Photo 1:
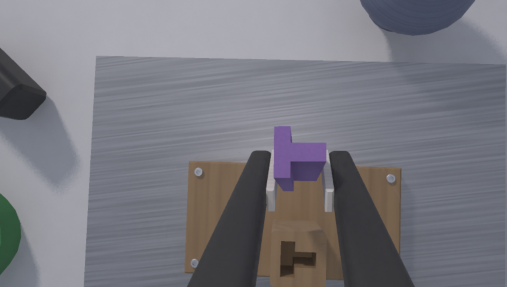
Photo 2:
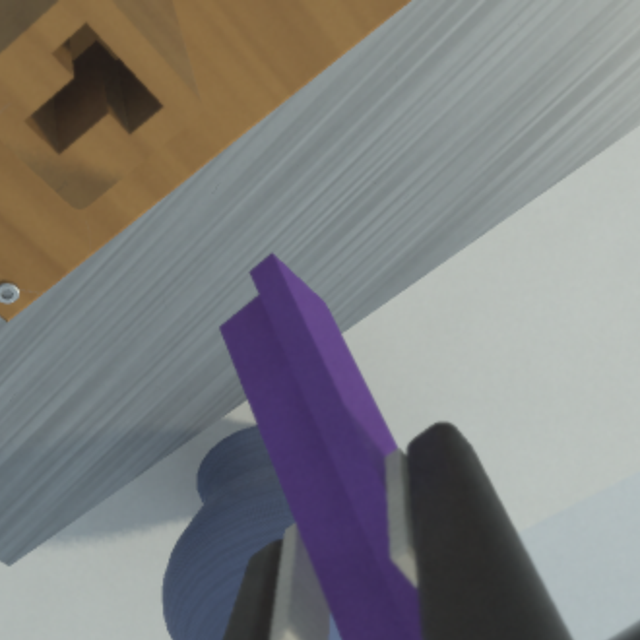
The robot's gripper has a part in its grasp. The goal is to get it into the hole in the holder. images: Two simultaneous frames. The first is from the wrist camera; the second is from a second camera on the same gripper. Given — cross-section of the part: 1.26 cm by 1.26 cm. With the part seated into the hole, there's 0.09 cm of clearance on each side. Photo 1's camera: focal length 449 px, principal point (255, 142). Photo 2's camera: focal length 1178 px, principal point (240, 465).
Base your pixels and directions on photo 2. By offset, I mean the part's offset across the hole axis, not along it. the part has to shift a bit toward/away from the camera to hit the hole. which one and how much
toward, 29 mm

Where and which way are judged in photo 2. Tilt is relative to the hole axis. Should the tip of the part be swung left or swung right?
It should be swung right.

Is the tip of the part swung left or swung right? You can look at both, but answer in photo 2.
It's swung left.

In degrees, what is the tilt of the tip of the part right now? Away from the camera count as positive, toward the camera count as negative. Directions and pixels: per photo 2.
-3°

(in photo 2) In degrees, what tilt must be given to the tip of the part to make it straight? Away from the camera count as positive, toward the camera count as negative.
+3°
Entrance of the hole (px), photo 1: (298, 259)
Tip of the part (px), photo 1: (299, 175)
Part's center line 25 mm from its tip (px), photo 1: (299, 168)
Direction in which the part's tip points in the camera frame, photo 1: [0.10, 0.16, 0.98]
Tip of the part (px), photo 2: (263, 307)
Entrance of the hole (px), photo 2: (83, 102)
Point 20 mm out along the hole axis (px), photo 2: (93, 183)
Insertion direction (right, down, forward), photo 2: [-0.15, -0.68, 0.72]
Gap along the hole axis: 10 mm
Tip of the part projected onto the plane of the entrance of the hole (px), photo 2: (252, 267)
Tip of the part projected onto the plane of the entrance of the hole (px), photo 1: (298, 174)
